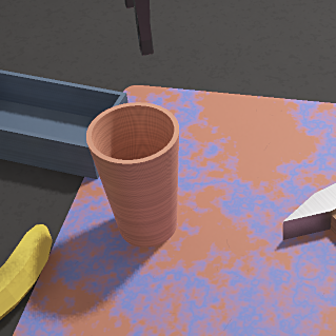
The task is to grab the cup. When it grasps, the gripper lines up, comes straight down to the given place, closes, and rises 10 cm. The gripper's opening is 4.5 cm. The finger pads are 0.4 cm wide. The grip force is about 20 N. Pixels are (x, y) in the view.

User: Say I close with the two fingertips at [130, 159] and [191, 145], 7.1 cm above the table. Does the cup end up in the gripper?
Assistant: Yes
